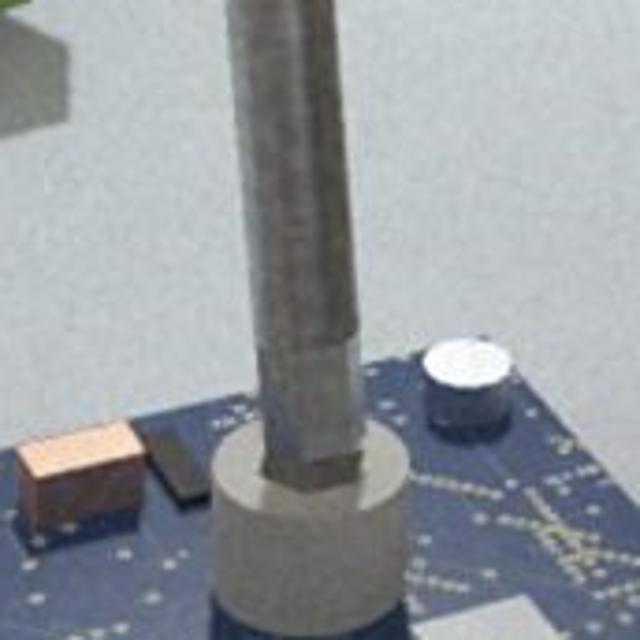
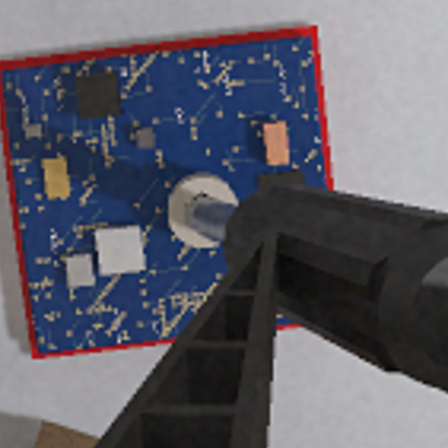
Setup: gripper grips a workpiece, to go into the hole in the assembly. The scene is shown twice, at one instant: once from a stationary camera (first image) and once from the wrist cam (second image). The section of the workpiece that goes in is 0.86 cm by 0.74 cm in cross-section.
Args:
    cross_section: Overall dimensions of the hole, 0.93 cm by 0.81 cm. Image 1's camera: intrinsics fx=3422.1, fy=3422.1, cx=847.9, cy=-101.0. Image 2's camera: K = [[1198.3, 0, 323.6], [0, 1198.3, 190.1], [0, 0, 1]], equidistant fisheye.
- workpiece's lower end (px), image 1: (316, 448)
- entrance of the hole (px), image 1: (311, 462)
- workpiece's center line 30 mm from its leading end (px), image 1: (287, 93)
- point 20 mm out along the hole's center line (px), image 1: (315, 248)
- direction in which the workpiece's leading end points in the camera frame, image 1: [0.04, 0.97, 0.24]
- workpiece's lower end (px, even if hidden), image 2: (200, 214)
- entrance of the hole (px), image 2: (203, 213)
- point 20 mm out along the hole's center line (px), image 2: (206, 224)
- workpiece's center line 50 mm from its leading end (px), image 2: (265, 238)
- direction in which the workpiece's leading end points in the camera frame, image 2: [-0.33, -0.07, 0.94]
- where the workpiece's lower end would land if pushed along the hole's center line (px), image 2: (200, 213)
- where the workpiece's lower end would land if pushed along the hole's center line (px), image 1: (316, 467)

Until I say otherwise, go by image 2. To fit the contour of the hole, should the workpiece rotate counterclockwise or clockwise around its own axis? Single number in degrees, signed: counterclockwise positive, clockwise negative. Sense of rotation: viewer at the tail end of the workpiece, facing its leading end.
6

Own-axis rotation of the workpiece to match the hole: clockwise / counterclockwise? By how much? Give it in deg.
counterclockwise, 6 degrees

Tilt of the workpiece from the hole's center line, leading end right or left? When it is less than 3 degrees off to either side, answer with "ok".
left

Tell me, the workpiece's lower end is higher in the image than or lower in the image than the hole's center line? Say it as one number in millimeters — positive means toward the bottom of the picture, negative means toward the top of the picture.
0

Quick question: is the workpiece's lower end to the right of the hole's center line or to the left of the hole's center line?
left

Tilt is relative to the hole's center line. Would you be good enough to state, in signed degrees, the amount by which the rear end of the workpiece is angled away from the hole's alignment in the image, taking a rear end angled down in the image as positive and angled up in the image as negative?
-2°
